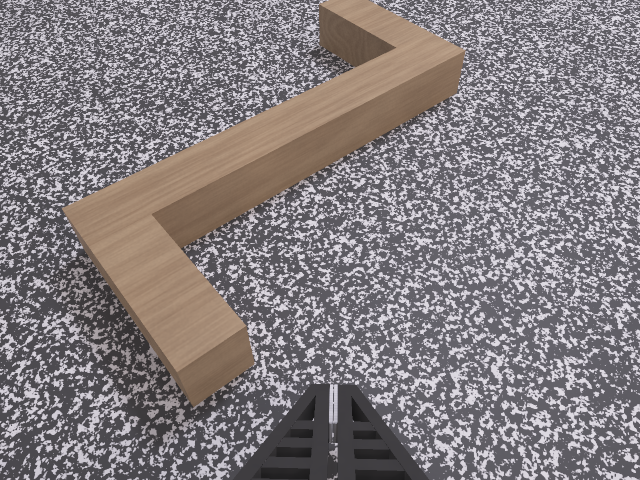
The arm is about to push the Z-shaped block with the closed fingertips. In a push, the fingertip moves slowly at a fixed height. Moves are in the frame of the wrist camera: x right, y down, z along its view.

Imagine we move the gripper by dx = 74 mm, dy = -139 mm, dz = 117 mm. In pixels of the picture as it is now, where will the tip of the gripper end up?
[486, 23]

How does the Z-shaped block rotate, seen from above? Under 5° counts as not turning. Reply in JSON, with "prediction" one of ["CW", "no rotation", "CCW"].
{"prediction": "no rotation"}

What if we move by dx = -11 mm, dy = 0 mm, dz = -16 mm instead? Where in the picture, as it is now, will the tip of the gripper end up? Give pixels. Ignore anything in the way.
[282, 415]

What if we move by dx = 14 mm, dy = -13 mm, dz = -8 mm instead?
[394, 347]

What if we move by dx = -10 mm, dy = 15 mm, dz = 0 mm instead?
[292, 453]

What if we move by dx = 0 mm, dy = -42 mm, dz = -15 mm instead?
[335, 217]

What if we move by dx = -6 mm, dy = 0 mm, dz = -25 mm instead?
[305, 430]
